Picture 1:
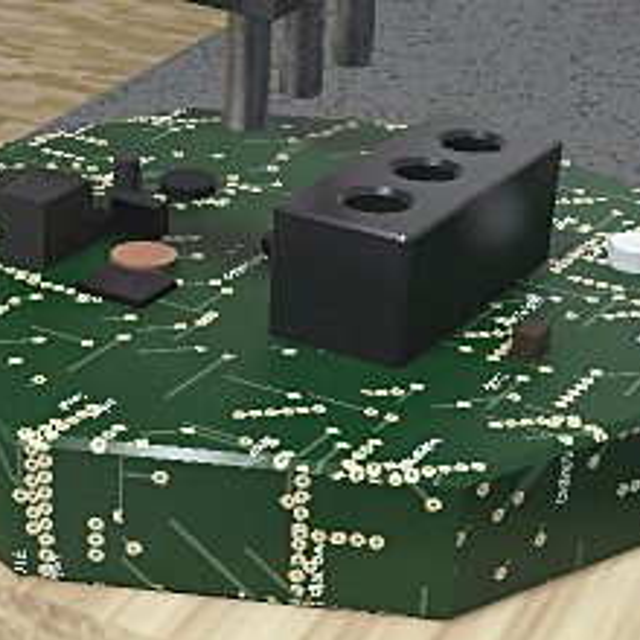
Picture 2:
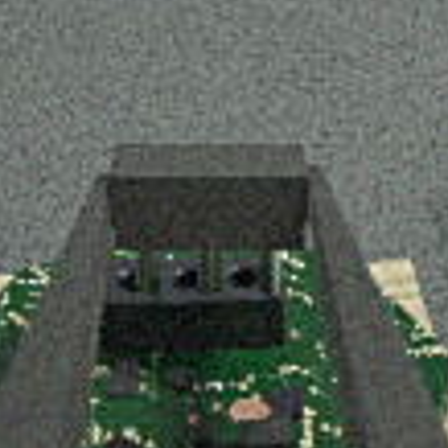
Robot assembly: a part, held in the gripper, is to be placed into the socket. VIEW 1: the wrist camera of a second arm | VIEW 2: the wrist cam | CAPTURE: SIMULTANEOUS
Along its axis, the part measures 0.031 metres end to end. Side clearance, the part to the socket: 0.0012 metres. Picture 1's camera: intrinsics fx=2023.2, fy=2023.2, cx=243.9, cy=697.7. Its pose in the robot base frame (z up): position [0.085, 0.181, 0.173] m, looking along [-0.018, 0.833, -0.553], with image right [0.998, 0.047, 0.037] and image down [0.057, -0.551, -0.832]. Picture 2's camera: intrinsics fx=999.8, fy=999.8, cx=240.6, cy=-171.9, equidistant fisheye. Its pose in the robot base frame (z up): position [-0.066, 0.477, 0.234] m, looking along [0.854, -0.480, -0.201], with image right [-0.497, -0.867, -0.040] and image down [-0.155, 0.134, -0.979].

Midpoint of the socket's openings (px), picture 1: (425, 169)
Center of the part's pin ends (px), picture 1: (300, 90)
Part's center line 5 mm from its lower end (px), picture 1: (303, 46)
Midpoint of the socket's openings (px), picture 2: (188, 278)
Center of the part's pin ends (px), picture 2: (209, 289)
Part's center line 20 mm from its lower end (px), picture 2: (209, 207)
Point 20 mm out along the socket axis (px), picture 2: (182, 204)
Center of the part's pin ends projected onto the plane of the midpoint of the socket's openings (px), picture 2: (211, 316)
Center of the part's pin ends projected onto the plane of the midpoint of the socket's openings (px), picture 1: (296, 156)

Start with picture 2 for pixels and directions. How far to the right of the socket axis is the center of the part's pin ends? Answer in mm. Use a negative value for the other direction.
4.2

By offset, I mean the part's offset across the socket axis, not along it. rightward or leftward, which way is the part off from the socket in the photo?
rightward

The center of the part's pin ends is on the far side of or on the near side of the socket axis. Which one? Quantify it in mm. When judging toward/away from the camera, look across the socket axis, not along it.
14.0 mm to the near side

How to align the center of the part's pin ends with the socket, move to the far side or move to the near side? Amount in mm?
14.0 mm to the far side

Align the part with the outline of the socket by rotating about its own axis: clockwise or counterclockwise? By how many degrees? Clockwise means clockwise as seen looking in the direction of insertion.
0°

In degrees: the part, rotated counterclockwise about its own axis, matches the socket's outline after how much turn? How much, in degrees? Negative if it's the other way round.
0

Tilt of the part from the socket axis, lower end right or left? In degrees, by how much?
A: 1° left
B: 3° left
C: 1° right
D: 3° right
B

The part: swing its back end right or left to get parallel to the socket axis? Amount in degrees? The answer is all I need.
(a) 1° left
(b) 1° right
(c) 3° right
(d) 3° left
d

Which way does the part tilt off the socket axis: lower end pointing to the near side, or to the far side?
Near side

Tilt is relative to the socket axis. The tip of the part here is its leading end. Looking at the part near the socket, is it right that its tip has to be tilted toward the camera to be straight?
No

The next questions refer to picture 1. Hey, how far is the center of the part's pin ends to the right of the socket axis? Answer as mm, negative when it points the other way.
-14.5

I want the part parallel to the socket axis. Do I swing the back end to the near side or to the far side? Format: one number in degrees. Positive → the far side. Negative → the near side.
3

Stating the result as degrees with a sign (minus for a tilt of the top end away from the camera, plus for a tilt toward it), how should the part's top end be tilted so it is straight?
-3°
